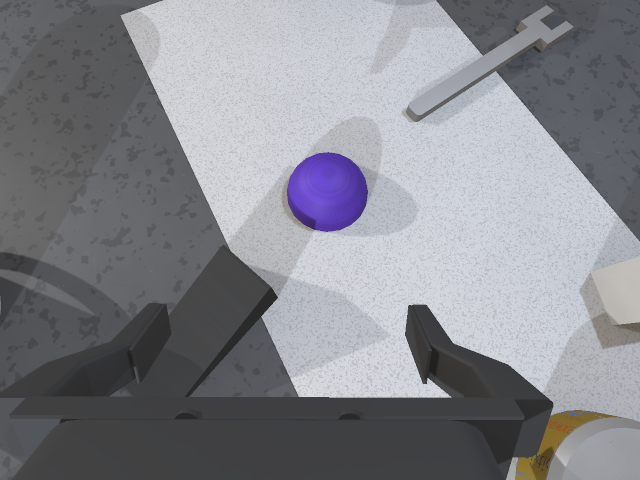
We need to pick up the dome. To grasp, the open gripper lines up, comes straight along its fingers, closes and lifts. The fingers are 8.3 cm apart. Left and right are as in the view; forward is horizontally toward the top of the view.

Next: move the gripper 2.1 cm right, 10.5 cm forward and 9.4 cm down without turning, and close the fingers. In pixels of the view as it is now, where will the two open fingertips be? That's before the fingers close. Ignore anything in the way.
(272, 177) and (392, 178)

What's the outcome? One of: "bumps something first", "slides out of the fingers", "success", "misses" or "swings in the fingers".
success

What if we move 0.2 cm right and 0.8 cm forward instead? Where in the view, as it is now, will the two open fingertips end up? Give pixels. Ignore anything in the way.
(178, 296) and (411, 297)

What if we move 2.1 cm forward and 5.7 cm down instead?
(217, 288) and (377, 289)
